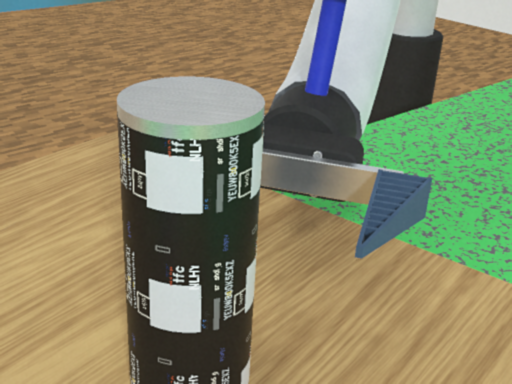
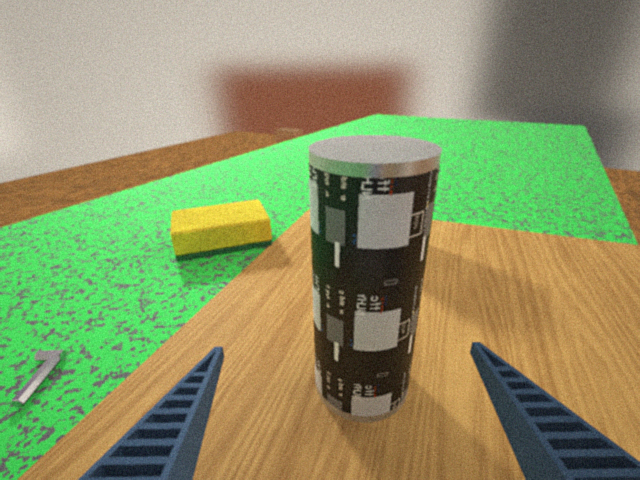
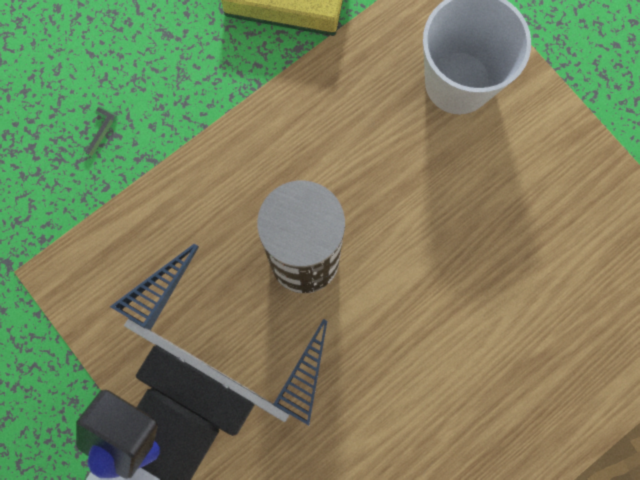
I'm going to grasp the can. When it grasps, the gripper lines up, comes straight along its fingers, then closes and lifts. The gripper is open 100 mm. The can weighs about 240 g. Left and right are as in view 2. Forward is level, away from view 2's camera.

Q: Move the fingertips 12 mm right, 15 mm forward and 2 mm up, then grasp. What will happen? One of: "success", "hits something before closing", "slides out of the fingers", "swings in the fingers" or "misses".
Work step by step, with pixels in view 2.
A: Open fingertips: (258, 322) and (486, 318)
Their height above the table: 63 mm
Way in: clear.
The fingers overlap it by 4 mm from their tips.
They meet a corner or a slope.
That's too steep for friction to hold.
Answer: slides out of the fingers
